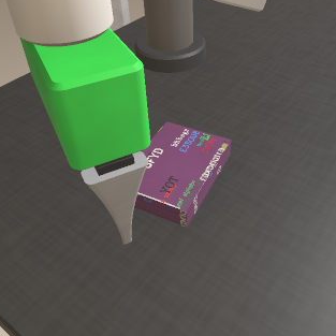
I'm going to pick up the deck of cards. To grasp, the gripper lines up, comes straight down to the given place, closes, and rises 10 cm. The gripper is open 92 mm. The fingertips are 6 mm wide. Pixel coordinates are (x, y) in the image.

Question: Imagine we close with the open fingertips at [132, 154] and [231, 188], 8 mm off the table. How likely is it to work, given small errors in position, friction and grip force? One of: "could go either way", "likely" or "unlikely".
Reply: likely
